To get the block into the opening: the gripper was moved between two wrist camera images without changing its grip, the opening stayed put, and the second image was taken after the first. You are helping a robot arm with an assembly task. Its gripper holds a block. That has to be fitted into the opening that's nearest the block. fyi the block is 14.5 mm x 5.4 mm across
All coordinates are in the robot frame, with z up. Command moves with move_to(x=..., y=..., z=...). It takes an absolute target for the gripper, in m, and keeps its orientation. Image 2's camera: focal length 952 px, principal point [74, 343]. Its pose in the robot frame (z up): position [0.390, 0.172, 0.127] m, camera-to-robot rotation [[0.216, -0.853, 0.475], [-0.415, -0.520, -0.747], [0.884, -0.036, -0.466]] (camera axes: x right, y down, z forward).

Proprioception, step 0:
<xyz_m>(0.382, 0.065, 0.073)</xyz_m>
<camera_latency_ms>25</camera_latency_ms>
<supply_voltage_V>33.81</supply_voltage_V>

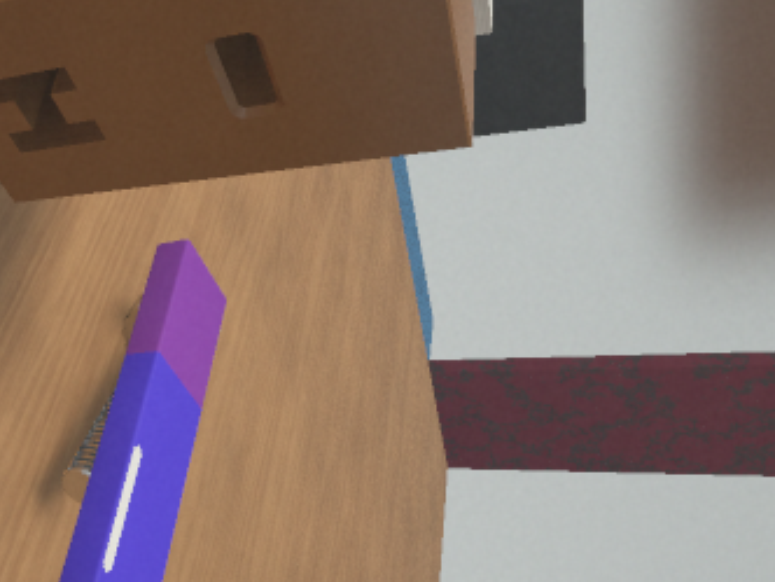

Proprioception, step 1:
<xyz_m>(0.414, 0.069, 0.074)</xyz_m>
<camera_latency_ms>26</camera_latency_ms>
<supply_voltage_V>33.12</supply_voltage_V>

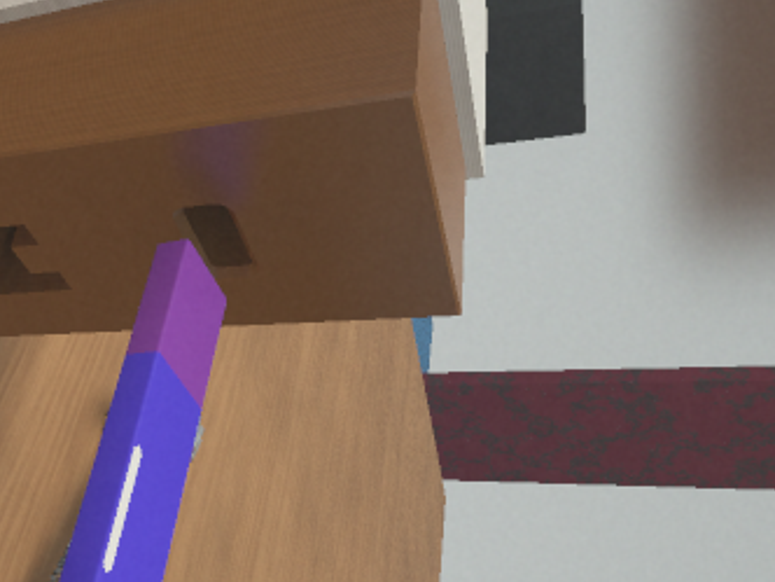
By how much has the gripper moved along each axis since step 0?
(0.032, 0.004, 0.001)

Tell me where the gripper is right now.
(0.414, 0.069, 0.074)

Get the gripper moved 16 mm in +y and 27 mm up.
move_to(x=0.414, y=0.085, z=0.101)
